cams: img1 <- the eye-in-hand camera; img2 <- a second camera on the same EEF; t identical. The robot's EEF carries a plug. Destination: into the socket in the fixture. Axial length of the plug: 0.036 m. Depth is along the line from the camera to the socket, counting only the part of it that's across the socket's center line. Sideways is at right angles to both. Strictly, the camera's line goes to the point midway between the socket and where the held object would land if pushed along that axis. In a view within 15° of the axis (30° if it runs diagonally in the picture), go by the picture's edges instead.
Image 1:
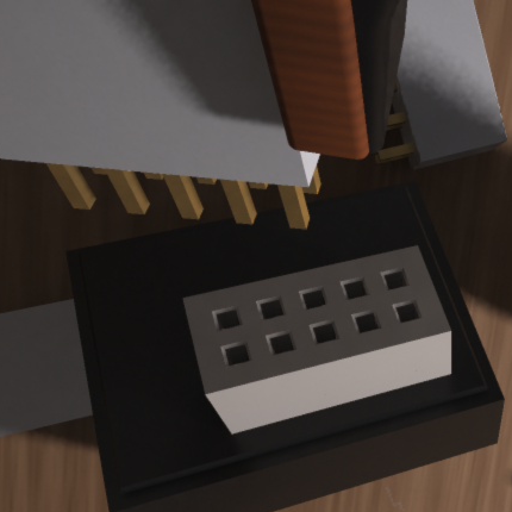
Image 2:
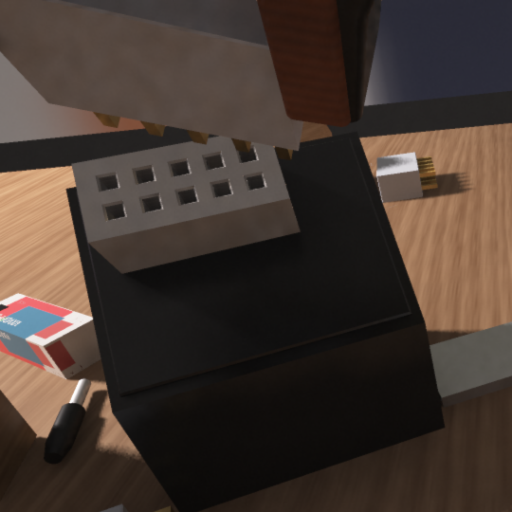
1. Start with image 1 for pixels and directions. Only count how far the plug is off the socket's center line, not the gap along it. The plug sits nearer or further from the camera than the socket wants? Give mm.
Further, 7.7 mm.

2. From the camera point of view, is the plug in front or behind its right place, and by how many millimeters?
Behind, 7.7 mm
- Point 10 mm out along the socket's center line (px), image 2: [166, 154]
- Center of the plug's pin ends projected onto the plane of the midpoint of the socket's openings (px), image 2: [240, 195]

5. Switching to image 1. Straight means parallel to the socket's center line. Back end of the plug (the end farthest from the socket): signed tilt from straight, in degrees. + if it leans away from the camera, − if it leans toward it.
7.4°

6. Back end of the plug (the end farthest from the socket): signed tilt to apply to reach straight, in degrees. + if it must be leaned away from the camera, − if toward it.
-7.4°
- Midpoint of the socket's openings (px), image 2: [183, 181]
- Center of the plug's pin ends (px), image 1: [201, 195]
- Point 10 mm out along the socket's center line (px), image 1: [309, 281]
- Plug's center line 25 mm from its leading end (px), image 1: [130, 25]
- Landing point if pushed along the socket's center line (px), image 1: [246, 299]

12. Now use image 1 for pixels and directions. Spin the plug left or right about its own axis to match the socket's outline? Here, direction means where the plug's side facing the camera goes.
Right

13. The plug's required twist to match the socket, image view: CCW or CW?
CCW
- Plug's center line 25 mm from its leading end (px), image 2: [156, 23]

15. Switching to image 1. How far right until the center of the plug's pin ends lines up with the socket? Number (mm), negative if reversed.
11.4

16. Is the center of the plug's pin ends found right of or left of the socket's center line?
Left
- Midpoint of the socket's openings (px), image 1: [318, 314]
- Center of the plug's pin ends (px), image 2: [205, 119]
